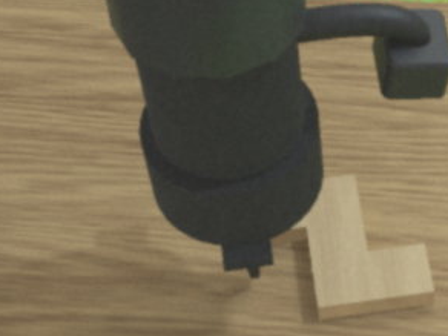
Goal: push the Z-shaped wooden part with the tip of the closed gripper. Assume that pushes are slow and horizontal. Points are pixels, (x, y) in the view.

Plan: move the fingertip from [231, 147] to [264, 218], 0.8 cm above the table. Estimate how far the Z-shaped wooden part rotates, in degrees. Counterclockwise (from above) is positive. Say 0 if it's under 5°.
12
